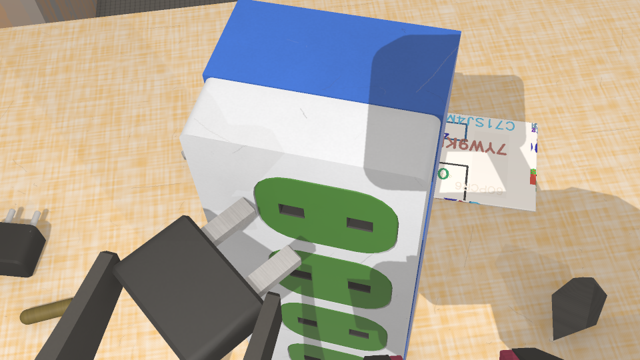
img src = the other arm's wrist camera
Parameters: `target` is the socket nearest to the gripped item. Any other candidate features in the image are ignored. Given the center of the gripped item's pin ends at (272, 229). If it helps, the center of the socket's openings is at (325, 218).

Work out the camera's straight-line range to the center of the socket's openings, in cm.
21.7 cm
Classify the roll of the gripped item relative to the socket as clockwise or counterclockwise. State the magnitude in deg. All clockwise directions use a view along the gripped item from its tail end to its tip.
clockwise, 3 degrees
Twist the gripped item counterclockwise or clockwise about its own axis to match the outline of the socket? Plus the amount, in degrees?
counterclockwise, 3 degrees
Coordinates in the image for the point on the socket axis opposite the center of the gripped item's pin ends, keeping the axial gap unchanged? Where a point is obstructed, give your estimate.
(318, 239)
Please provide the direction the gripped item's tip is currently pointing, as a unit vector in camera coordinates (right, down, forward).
[0.75, -0.58, 0.30]
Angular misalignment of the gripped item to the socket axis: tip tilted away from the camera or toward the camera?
toward
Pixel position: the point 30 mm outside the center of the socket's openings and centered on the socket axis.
(299, 304)
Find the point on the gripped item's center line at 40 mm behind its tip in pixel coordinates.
(166, 312)
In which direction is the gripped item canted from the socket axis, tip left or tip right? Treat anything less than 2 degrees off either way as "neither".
right
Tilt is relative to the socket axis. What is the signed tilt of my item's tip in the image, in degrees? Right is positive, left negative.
33°
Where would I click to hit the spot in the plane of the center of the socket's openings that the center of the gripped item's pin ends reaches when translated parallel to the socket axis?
(280, 207)
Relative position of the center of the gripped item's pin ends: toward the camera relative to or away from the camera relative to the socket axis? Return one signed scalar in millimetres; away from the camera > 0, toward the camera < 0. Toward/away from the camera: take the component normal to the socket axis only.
2.8
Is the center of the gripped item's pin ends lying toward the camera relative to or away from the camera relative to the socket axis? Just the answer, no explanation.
away
